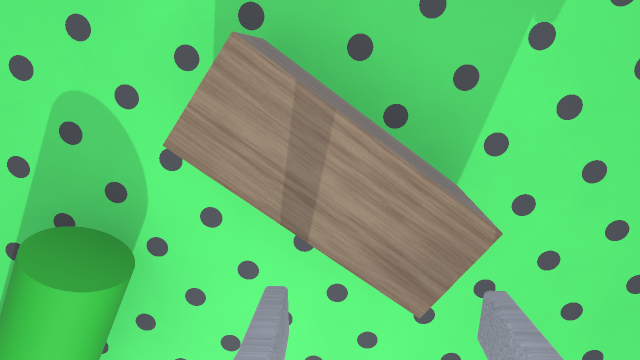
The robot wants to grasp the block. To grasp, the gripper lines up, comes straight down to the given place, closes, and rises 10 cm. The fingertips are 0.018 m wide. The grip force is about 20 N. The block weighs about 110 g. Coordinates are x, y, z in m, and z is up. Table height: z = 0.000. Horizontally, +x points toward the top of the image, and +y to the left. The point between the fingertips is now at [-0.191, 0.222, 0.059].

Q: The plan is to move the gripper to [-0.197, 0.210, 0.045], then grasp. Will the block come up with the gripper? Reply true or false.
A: false
